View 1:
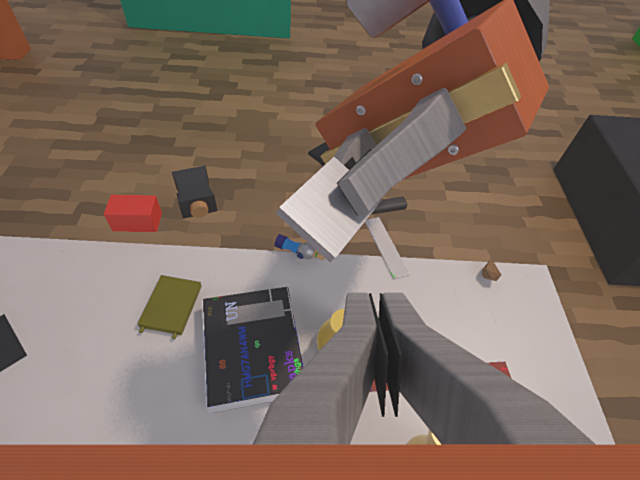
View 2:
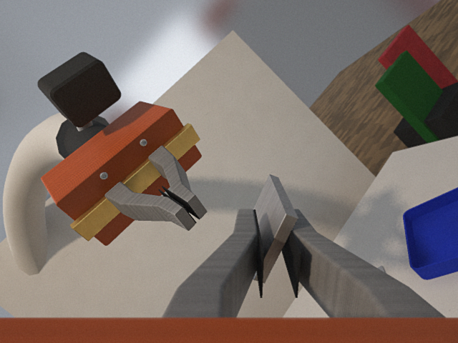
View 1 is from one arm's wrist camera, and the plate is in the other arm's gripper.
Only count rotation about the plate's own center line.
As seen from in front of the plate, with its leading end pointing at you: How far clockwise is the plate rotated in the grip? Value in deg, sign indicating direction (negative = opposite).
-21
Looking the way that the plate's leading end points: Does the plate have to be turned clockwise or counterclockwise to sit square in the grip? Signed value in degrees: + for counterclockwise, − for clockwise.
+21
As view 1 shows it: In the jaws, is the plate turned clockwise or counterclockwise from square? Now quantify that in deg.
21° counterclockwise
